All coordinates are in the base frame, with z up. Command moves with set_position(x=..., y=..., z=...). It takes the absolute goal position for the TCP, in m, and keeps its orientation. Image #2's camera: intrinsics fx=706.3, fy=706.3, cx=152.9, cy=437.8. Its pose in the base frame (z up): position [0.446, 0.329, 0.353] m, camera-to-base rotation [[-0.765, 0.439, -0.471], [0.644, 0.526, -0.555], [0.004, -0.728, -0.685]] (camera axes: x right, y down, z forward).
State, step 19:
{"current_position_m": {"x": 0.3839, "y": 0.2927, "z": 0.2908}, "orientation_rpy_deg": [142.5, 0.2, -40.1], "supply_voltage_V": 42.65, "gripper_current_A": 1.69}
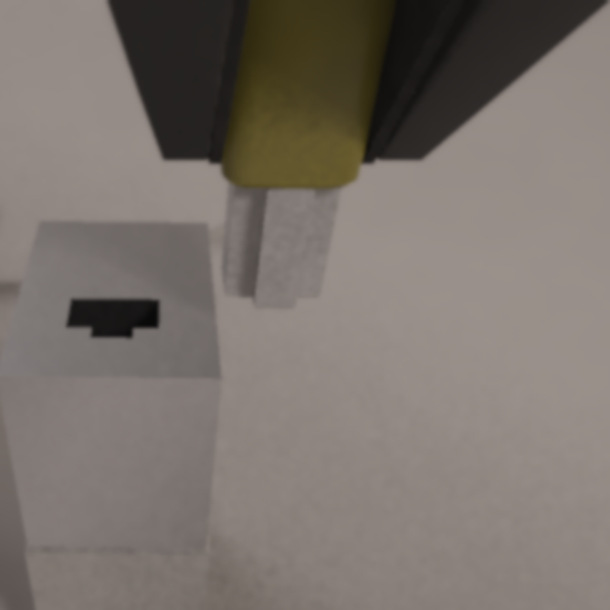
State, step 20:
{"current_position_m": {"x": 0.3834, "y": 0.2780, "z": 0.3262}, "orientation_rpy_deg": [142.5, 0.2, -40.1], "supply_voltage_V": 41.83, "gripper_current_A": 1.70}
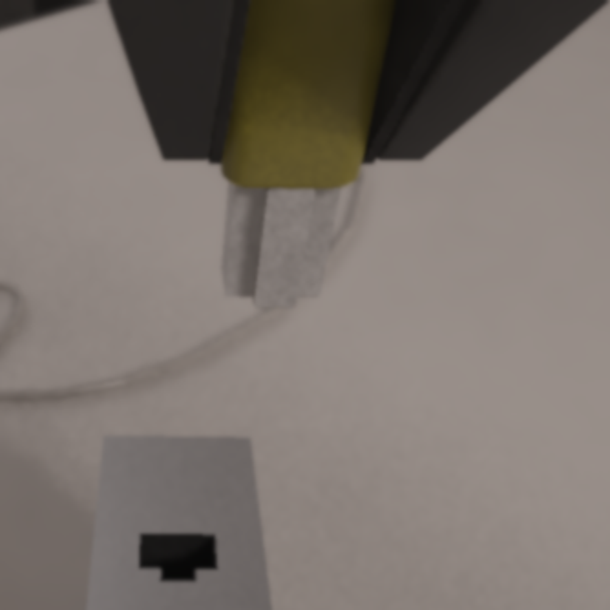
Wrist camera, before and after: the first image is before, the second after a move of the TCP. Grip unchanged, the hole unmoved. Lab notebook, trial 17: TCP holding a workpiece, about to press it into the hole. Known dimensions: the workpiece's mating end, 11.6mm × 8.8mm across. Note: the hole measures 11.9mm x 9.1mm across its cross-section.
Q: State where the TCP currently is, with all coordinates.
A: {"x": 0.3834, "y": 0.2780, "z": 0.3262}
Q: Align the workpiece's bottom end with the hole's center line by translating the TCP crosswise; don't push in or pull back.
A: set_position(x=0.3986, y=0.2795, z=0.3262)
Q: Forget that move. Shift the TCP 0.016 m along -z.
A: set_position(x=0.3834, y=0.2780, z=0.3102)
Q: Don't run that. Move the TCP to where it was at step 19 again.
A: set_position(x=0.3839, y=0.2927, z=0.2908)
